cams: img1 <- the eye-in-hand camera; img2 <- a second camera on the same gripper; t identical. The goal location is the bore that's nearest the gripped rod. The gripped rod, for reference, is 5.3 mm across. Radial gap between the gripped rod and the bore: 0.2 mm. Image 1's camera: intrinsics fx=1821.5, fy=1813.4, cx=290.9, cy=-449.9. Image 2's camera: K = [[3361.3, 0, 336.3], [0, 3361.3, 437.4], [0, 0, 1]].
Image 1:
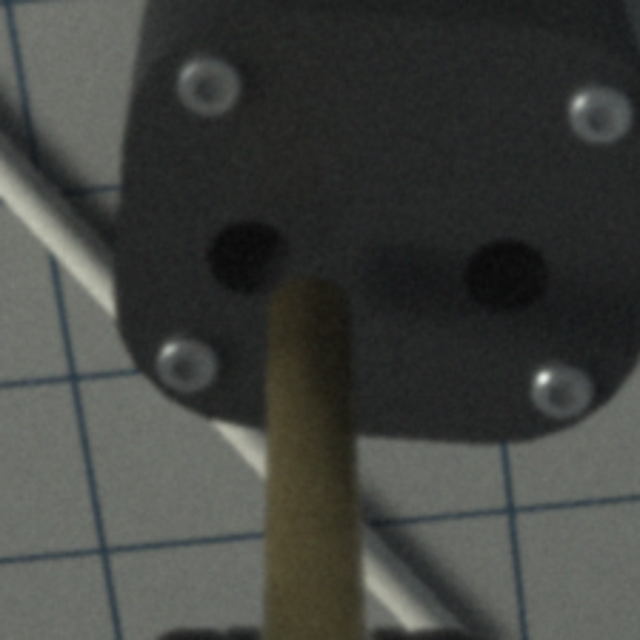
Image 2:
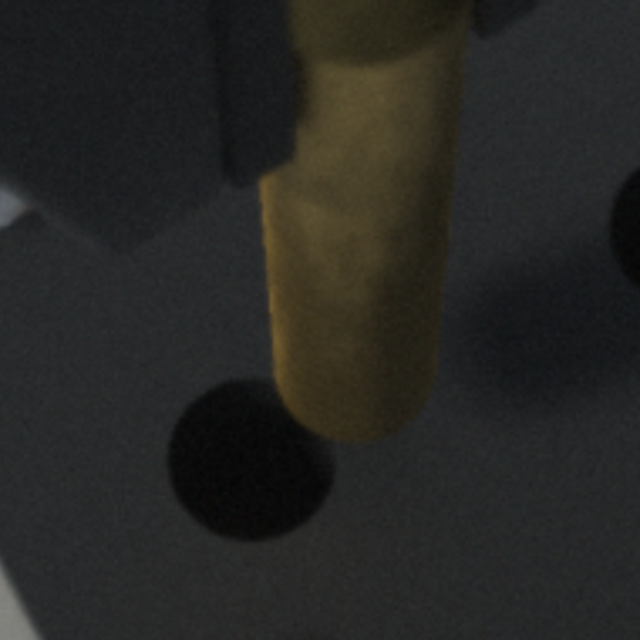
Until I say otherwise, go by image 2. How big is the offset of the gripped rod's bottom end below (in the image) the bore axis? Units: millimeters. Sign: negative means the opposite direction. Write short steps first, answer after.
Tip at [355, 364], bore at [251, 459]
Gap along the axis ≈ 5.0 mm
Pushed straight in, it lands at [355, 405]
Its miss has a component of 54.2 px toward the top of the picture
Scale that way ≈ 28.4 px/mm
Offset = 54.2 / 28.4 = 1.9 mm
Final answer: -1.9

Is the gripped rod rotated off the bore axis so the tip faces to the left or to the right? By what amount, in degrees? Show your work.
Tip at [355, 364]
30 mm back along its center line: [358, 20]
If it were straight, that would be at [358, 20]
The difference has a component of 0.0 px to the right
At about 41.63 px/mm, that's 0.0 / 41.63 = 0.0 mm
Its tail end leans asin(0.0 / 30) = 0° that way
Final answer: 0°

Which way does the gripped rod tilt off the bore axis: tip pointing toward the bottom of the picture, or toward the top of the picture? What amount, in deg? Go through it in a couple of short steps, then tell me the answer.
Tip at [355, 364]
30 mm back along its center line: [358, 20]
If it were straight, that would be at [358, 20]
The difference has a component of 0.0 px toward the top of the picture
At about 38.94 px/mm, that's 0.0 / 38.94 = 0.0 mm
Its tail end leans asin(0.0 / 30) = 0° that way
Final answer: 0°

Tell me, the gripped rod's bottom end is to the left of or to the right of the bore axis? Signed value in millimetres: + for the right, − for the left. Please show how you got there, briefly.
Tip at [355, 364], bore at [251, 459]
Gap along the axis ≈ 5.0 mm
Pushed straight in, it lands at [355, 405]
Its miss has a component of 103.1 px to the right
Scale that way ≈ 29.38 px/mm
Offset = 103.1 / 29.38 = 3.5 mm
Final answer: 3.5
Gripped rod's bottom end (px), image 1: [309, 311]
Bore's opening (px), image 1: [249, 258]
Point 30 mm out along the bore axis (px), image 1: [236, 624]
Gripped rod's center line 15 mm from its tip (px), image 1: [312, 484]
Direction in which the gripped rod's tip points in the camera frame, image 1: [0.00, -0.25, 0.97]
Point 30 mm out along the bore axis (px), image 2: [219, 165]
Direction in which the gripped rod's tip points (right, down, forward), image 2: [0.00, 0.25, 0.97]
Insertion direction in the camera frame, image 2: [0.00, 0.25, 0.97]
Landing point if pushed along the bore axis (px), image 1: [309, 262]

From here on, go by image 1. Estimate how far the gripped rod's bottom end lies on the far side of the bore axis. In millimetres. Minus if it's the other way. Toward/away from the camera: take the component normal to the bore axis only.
0.3

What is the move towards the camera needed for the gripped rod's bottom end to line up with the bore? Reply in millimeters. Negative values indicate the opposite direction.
0.3
